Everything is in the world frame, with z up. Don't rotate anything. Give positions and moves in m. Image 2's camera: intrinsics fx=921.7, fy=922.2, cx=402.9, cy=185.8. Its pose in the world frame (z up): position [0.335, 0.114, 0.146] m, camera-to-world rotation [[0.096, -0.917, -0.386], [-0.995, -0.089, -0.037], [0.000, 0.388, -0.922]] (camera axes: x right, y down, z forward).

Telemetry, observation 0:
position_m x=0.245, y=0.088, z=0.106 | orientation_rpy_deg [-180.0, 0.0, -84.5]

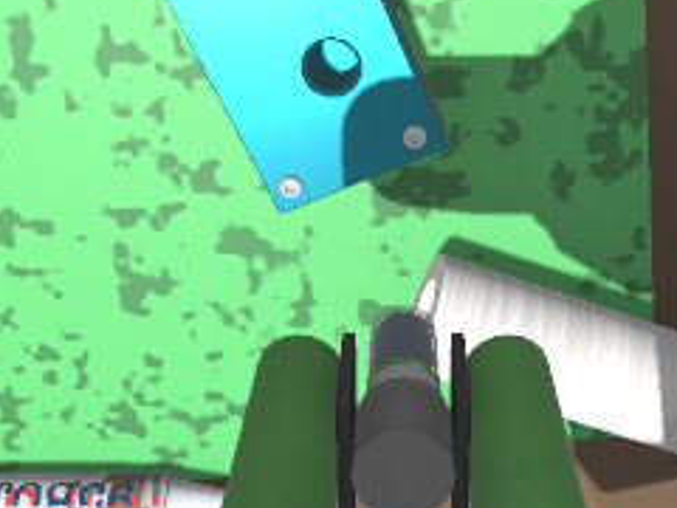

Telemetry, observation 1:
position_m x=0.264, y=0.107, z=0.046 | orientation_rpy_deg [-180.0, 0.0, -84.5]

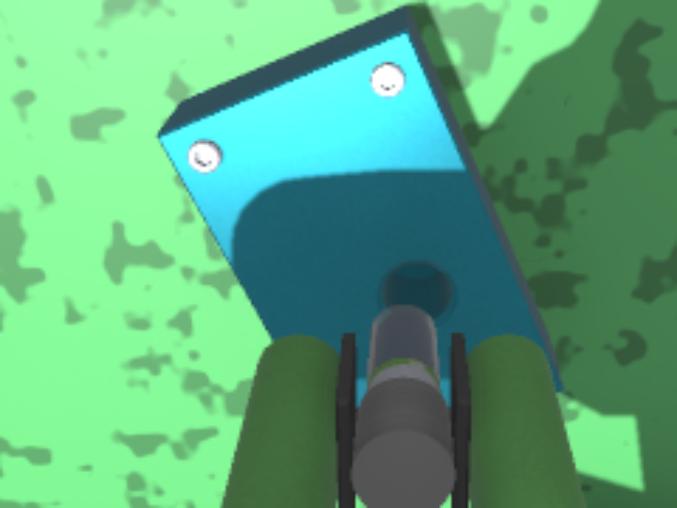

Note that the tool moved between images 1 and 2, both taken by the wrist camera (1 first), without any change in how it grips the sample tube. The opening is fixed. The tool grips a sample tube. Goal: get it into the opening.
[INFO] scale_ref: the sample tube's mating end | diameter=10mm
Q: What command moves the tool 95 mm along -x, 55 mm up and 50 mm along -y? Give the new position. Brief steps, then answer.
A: Now at x=0.264, y=0.107, z=0.046
Move by x=-0.095, y=-0.050, z=0.055
x: 0.264 - 0.095 = 0.169
y: 0.107 - 0.050 = 0.057
z: 0.046 + 0.055 = 0.101
Answer: x=0.169, y=0.057, z=0.101
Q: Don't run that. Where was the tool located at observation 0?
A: x=0.245, y=0.088, z=0.106
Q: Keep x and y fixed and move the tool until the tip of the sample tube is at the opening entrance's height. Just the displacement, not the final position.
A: x=0.000, y=0.000, z=-0.007
